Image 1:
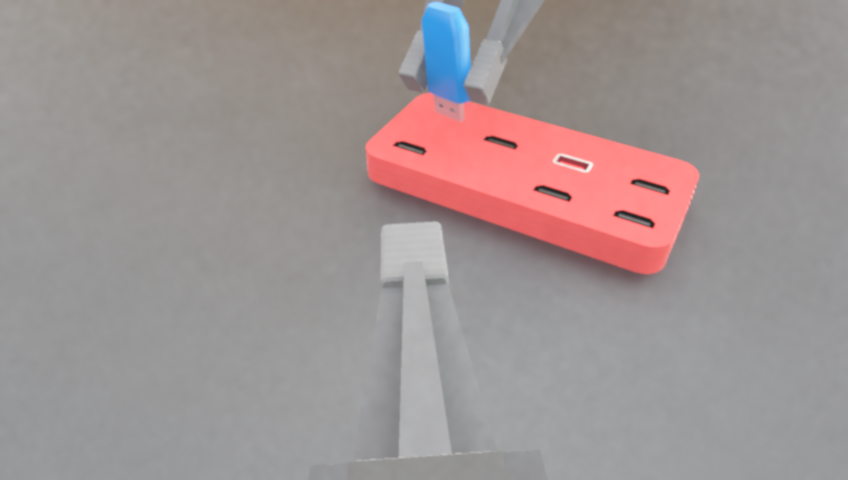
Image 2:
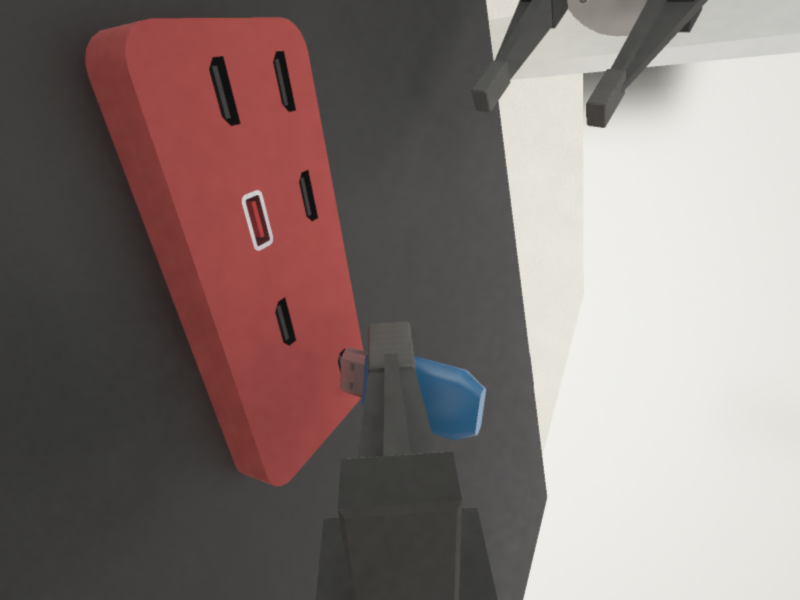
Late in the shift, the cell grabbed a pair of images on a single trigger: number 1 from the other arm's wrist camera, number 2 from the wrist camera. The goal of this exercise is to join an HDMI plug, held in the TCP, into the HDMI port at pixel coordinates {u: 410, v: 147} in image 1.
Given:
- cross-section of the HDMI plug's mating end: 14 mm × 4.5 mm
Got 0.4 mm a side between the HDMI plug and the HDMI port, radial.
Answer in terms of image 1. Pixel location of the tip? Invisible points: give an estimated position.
(451,115)

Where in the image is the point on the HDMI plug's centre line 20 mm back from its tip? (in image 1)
(447,69)

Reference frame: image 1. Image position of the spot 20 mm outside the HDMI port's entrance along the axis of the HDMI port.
(409,104)

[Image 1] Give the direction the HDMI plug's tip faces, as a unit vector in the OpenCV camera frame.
[0.08, 0.76, 0.65]

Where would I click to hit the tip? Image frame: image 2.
(344,370)

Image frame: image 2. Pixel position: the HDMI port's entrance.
(344,369)

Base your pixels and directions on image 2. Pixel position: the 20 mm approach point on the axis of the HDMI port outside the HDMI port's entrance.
(394,380)

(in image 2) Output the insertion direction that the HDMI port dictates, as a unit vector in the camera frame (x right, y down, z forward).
[-0.88, -0.12, 0.46]

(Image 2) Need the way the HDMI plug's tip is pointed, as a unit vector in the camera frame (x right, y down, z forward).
[-0.89, -0.19, 0.42]

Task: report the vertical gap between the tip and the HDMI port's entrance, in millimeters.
11.3

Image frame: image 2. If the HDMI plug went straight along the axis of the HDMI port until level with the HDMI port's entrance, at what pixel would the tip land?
(315,363)

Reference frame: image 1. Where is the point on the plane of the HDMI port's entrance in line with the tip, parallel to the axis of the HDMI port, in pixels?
(450,138)

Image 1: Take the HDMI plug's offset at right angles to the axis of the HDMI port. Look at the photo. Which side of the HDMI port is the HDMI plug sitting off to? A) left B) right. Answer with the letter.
B

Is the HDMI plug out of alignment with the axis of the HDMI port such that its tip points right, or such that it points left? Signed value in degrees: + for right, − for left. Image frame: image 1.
5

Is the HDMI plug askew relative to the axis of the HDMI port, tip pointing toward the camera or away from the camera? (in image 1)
Toward

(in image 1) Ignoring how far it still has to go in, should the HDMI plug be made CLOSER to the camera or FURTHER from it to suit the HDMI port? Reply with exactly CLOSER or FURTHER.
CLOSER

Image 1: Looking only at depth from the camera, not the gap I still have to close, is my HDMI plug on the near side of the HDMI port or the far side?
It's on the far side.

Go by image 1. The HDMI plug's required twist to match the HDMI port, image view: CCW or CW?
CCW

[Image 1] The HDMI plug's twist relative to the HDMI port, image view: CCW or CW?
CW
